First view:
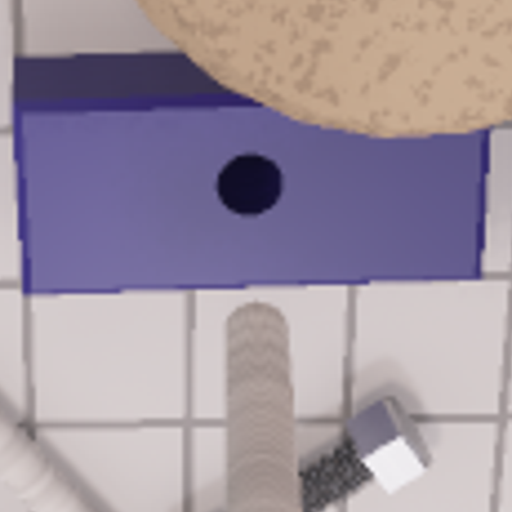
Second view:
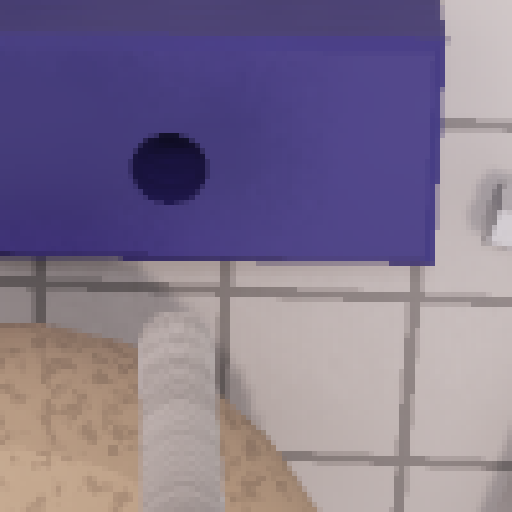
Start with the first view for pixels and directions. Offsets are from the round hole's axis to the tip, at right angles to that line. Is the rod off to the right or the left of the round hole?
It's off to the left.
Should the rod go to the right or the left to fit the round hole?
It should go to the right.
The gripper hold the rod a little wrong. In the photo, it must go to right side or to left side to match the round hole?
Right side
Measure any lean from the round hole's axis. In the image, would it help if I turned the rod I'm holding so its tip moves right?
No
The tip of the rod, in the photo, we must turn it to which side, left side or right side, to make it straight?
left
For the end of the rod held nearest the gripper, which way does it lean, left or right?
left
